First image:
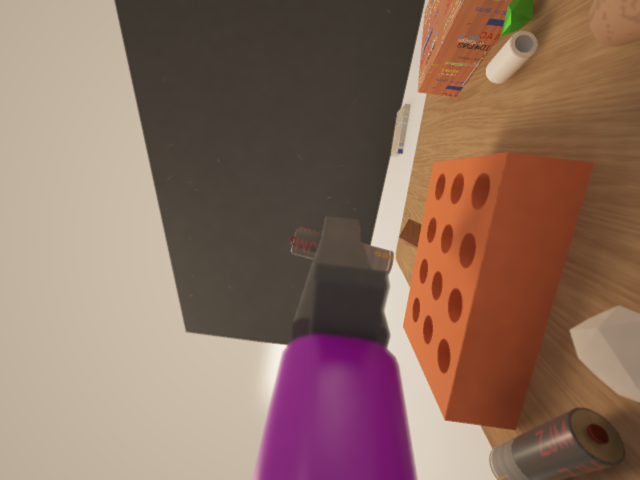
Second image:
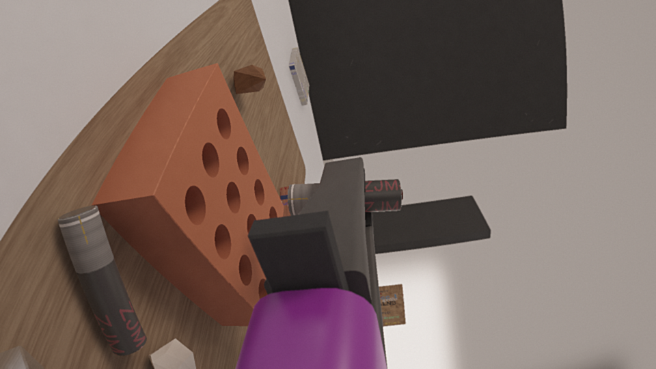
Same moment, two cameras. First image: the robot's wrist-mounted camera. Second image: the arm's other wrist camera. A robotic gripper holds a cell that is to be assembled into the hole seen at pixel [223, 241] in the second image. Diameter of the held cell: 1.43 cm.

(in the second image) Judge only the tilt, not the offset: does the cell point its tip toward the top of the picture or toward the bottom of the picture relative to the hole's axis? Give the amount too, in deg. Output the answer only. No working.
Up, 4 degrees
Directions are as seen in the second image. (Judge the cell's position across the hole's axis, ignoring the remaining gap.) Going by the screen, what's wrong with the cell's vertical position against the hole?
It's high
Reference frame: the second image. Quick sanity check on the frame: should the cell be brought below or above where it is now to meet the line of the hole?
Below
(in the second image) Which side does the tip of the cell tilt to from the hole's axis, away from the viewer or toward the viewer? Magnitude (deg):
Toward, 6 degrees
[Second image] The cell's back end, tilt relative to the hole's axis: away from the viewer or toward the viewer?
Away
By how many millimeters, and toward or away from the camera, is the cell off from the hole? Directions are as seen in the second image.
21.8 mm away from the camera.
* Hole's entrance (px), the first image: (454, 305)
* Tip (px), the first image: (389, 264)
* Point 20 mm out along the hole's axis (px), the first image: (408, 299)
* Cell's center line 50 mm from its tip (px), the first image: (294, 239)
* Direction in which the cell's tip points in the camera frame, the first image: [0.97, 0.25, 0.00]
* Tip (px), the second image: (290, 200)
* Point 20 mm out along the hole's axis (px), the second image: (267, 237)
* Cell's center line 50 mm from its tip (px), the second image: (399, 194)
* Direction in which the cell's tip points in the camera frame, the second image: [-1.00, 0.05, 0.07]
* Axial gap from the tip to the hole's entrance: 25.3 mm
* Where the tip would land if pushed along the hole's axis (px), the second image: (240, 206)
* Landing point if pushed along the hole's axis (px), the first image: (439, 271)
